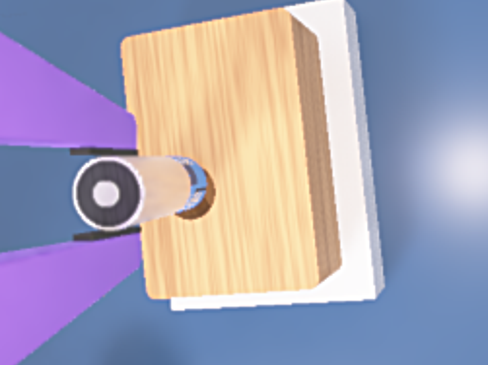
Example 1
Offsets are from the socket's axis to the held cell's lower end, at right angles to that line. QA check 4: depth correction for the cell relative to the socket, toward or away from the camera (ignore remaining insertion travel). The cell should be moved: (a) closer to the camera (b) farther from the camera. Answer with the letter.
a
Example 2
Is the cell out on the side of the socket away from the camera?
Yes
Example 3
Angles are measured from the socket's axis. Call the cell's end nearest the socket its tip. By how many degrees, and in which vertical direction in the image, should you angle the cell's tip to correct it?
1.6° down
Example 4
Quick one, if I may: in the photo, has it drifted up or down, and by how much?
Up, 2 mm
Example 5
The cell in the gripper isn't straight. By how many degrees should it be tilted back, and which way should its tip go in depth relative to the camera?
9.2°, tip toward the camera
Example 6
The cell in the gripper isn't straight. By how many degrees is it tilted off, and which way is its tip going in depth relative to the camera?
9.2°, tip away from the camera
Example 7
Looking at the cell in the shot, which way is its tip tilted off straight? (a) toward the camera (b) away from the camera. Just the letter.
b
